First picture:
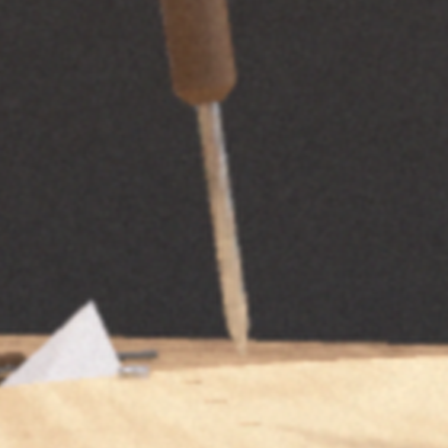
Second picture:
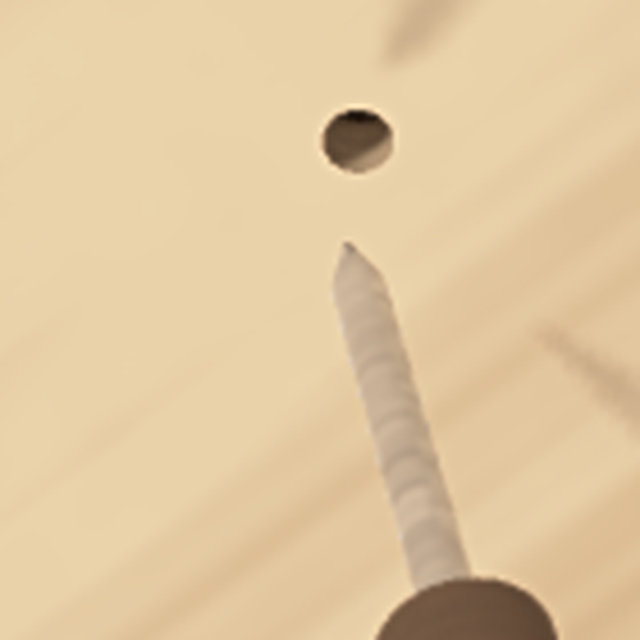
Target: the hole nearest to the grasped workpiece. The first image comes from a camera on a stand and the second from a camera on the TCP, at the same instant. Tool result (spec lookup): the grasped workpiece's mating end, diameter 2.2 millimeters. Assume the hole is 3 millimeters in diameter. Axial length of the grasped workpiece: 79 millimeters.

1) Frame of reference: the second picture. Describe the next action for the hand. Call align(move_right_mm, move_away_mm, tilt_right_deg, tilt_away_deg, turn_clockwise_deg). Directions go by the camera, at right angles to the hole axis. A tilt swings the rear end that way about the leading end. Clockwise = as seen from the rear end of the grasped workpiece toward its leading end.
align(0.3, -0.9, -10, -1, 0)
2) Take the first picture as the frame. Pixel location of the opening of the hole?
(248,423)
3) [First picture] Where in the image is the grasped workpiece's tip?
(242,354)
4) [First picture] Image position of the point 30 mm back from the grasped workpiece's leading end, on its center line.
(203,75)
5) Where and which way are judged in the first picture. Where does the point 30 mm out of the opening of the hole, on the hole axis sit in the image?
(242,142)
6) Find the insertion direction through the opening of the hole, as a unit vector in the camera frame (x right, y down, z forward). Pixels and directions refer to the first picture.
[0.04, 0.96, 0.27]
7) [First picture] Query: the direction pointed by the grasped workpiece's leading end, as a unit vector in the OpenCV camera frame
[0.16, 0.91, 0.37]
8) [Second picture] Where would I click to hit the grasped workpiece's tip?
(346,245)
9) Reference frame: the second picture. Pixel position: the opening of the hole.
(358,141)
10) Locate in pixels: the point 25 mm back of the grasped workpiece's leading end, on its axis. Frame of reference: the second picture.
(446,594)
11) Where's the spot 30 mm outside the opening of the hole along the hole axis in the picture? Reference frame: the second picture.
(342,524)
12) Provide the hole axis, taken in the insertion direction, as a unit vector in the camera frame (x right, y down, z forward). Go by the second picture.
[-0.08, -0.48, 0.87]
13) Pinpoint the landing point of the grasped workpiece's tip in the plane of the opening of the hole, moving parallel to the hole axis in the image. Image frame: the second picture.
(350,159)
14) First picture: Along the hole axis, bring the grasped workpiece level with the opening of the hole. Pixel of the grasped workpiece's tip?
(243,422)
